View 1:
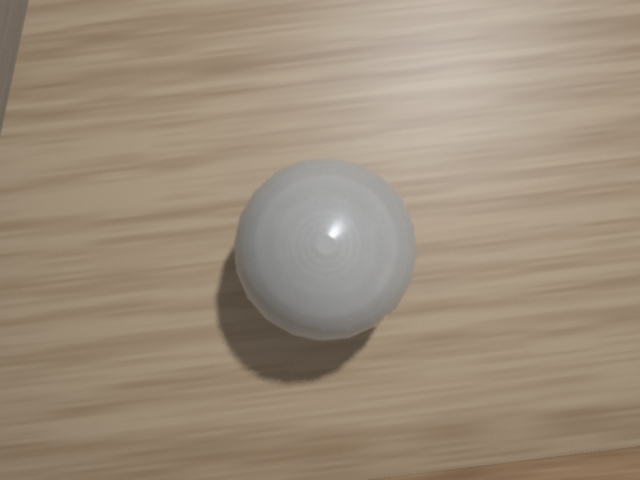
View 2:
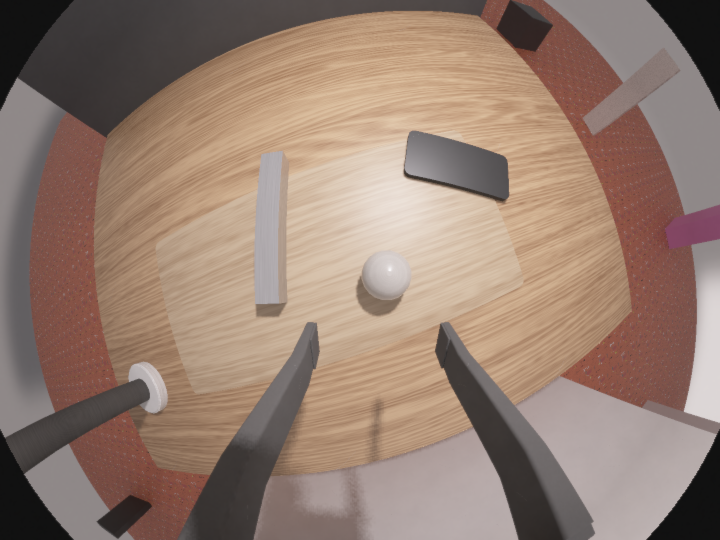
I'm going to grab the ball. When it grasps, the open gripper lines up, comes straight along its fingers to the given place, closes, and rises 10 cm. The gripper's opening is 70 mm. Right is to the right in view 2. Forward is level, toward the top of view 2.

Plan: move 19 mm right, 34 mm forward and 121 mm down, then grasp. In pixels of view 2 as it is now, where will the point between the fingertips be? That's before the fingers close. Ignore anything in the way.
(388, 284)

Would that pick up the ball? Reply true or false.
true

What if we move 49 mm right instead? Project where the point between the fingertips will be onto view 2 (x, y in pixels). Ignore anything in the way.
(458, 335)

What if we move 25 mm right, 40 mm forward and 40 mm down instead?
(408, 273)

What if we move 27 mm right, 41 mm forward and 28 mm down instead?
(414, 270)

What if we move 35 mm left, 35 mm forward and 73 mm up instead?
(274, 264)
